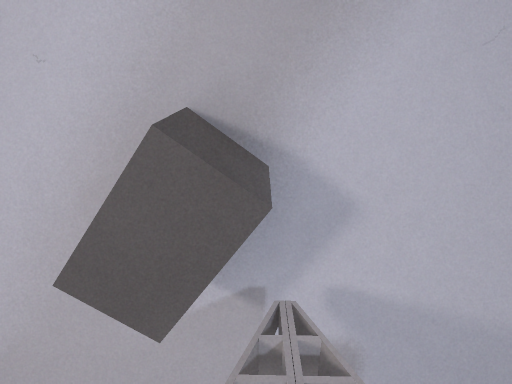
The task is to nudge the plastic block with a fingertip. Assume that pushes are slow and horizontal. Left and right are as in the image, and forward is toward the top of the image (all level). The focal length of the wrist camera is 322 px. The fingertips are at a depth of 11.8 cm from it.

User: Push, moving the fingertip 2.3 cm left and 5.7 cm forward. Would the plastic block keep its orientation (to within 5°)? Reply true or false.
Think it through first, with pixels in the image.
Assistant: The push goes from [284, 312] to [215, 162].
In the image, it goes mostly up.
The center of mass is at [174, 218]. Projected to the push's height, it's at [169, 225].
The push's line passes right of the center of mass.
Pushing up, right of the center of mass, turns it counterclockwise.
Answer: false

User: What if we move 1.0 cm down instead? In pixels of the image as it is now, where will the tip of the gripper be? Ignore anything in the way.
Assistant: [282, 294]
